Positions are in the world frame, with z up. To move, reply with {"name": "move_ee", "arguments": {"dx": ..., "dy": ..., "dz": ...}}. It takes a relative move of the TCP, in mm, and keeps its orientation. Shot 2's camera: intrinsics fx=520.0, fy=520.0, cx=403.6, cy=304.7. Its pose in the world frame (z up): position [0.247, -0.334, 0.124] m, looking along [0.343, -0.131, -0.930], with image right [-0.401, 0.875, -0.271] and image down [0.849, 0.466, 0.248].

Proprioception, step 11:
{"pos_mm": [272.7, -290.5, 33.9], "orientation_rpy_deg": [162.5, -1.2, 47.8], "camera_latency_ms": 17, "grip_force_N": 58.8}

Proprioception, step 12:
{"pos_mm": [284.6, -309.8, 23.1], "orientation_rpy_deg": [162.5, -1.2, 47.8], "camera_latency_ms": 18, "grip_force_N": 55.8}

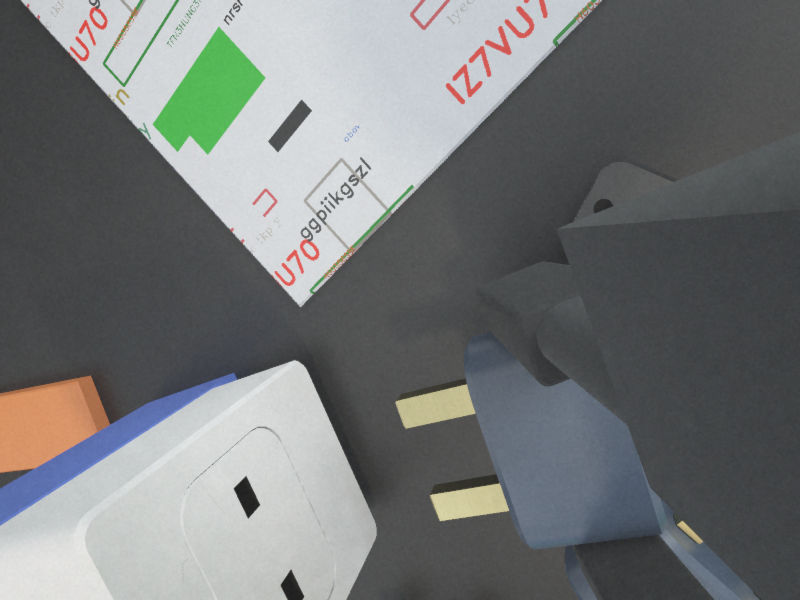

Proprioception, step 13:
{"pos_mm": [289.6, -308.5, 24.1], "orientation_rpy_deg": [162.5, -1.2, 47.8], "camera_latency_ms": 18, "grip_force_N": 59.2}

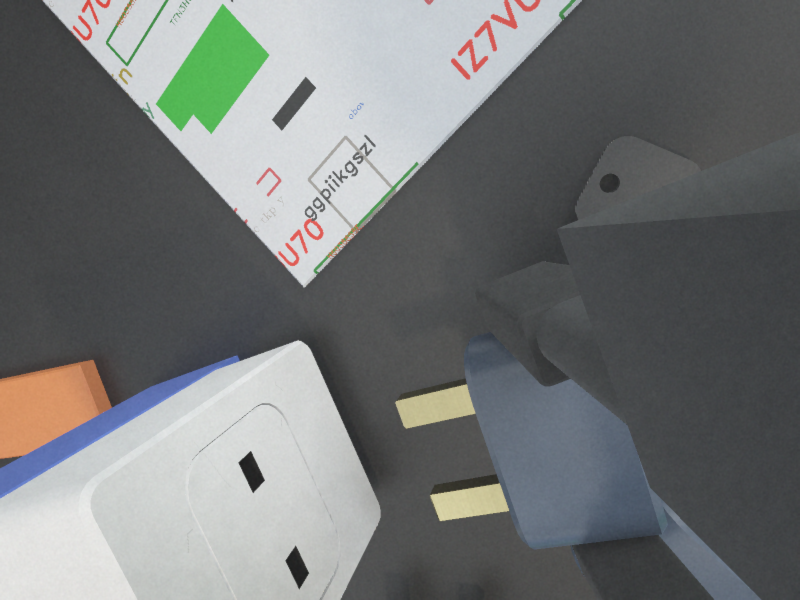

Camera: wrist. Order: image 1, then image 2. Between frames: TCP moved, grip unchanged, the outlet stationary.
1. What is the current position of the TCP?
[289.6, -308.5, 24.1]
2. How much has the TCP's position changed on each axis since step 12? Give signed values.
[5.0, 1.3, 1.0]
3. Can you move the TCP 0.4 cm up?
{"name": "move_ee", "arguments": {"dx": 0.0, "dy": 0.0, "dz": 4.0}}
